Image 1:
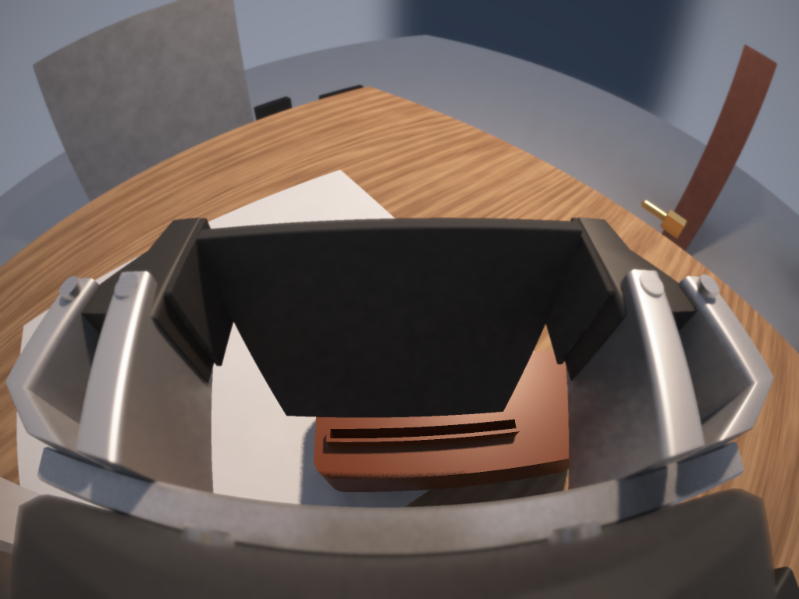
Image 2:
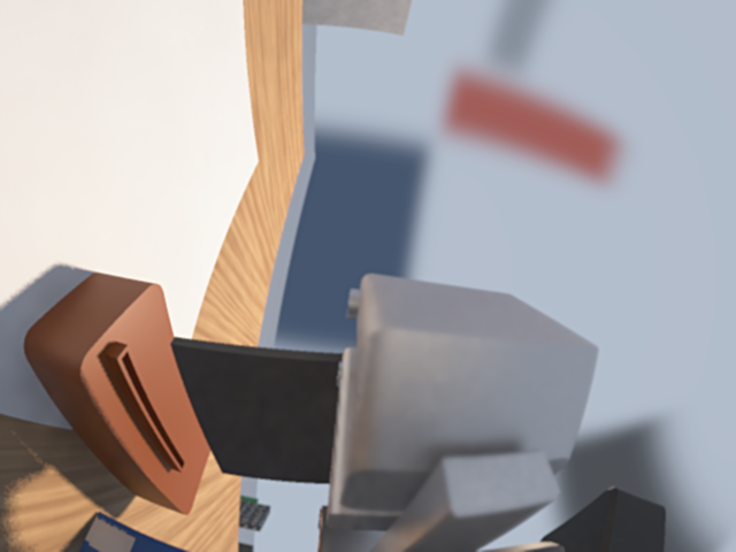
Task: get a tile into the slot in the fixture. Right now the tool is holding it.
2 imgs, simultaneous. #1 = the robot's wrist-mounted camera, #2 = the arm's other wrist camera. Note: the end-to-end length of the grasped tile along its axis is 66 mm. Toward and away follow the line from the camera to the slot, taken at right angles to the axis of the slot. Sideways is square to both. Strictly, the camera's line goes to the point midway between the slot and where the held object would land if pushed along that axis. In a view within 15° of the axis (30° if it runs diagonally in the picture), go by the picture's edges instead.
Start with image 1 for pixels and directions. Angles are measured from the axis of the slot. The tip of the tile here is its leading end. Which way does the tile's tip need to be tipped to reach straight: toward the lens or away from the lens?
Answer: Away from the lens, by 4°.
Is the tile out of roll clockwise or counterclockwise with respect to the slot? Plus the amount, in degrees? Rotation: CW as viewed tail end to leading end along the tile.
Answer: 1° clockwise
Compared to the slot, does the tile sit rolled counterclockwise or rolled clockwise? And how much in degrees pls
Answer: 1° clockwise
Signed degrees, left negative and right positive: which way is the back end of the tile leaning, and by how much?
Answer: -2°
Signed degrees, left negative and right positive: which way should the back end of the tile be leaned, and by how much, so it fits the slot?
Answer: +2°
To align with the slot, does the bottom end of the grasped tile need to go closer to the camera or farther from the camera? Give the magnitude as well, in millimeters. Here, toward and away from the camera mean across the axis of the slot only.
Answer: 2 mm farther
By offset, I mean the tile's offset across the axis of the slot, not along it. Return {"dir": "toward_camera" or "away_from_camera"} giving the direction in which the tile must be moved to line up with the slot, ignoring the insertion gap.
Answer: {"dir": "away_from_camera"}
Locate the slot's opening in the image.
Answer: [425, 431]
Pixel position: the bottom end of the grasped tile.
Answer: [394, 413]
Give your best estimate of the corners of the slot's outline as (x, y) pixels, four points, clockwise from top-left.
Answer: [330, 428], [514, 419], [516, 428], [330, 438]
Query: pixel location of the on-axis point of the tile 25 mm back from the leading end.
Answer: [392, 368]
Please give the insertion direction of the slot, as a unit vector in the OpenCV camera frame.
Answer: [-0.02, 0.64, 0.77]
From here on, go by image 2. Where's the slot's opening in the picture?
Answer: [157, 423]
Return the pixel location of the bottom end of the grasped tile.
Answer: [200, 422]
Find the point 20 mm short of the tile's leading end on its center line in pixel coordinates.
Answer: [263, 431]
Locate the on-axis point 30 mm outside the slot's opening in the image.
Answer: [235, 445]
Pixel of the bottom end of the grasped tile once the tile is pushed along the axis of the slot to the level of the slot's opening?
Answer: [147, 405]
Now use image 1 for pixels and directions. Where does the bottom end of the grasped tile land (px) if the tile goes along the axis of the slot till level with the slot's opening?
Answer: [394, 434]
